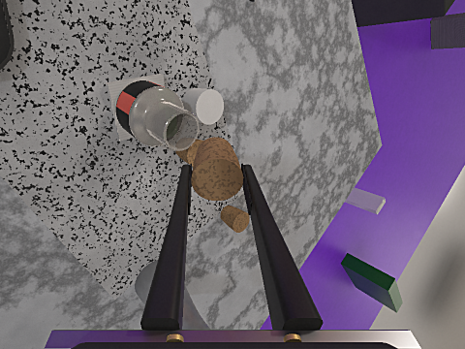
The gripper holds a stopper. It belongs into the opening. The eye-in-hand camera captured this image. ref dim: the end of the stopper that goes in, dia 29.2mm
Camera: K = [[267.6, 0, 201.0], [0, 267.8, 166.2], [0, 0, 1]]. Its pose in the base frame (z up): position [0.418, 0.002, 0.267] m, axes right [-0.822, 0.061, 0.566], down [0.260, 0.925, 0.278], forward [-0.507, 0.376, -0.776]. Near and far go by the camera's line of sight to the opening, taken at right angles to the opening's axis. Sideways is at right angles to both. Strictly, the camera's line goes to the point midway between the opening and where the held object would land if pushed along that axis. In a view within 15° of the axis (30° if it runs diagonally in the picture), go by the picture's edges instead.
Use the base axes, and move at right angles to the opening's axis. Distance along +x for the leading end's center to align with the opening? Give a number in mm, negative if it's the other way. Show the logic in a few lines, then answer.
Move down in the image ≈ -1.5 mm, along [0.60, 0.79, -0.10]
Move farther from the camera ≈ 0.2 mm, along [-0.80, 0.59, -0.09]
x: -1.5 × 0.6 + 0.2 × -0.8 = -1.1 mm
Answer: -1.1
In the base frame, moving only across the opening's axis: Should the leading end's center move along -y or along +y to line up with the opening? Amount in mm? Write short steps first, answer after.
Move down in the image ≈ -1.5 mm, along [0.60, 0.79, -0.10]
Move farther from the camera ≈ 0.2 mm, along [-0.80, 0.59, -0.09]
y: -1.5 × 0.79 + 0.2 × 0.59 = -1.1 mm
Answer: -y, 1.1 mm
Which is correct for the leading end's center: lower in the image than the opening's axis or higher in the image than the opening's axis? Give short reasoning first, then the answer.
Leading end at (215, 153), opening at (182, 131)
Gap along the axis ≈ 44.5 mm
Pushed straight in, it lands at (181, 133)
Its miss has a component of 1.8 px down in the image
Scale that way ≈ 1.24 px/mm
Offset = 1.8 / 1.24 = 1.5 mm
Answer: Lower
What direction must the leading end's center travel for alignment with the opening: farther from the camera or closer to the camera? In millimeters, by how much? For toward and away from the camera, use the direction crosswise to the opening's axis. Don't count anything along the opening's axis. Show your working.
Leading end at (215, 153), opening at (182, 131)
Gap along the axis ≈ 44.5 mm
Pushed straight in, it lands at (181, 133)
Its miss has a component of 0.2 px closer to the camera
Scale that way ≈ 1.0 px/mm
Offset = 0.2 / 1.0 = 0.2 mm
Answer: Farther, 0.2 mm
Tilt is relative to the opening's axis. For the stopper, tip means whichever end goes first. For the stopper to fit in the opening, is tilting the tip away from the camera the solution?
No
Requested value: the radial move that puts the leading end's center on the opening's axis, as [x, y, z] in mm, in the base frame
[-1.0, -1.1, 0.1]
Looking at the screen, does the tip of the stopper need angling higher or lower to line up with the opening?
Lower
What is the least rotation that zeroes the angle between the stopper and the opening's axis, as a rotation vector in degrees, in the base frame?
[6, -35, 5]
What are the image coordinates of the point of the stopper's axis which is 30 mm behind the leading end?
(217, 179)
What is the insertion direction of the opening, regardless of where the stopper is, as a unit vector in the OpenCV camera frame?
[-0.58, -0.40, 0.71]
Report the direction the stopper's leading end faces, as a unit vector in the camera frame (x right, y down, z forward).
[0.00, -0.56, 0.83]
